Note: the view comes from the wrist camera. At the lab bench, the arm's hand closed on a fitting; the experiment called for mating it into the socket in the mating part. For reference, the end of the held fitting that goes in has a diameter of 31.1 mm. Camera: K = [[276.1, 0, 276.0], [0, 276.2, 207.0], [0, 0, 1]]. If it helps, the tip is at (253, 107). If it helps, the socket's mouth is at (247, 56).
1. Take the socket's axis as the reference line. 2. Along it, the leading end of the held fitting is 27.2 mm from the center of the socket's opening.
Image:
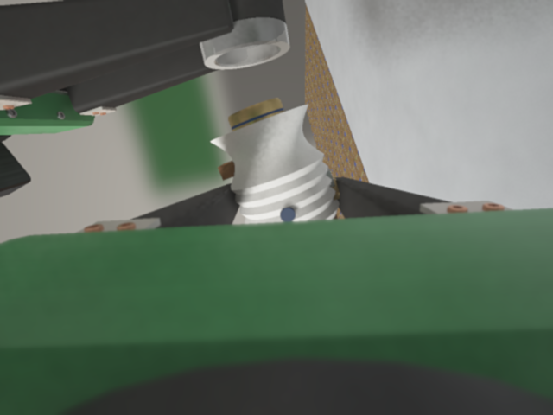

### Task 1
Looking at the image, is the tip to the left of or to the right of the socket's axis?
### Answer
left
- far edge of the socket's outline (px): (248, 64)

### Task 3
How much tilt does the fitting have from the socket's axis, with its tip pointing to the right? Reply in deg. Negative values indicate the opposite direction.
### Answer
-8.8
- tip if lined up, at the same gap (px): (258, 108)
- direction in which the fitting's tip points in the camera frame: [-0.34, -0.90, -0.26]
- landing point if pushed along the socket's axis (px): (242, 53)

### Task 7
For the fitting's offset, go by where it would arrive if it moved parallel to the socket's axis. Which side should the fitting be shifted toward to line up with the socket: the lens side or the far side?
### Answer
the far side

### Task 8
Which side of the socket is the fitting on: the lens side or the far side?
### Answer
the lens side
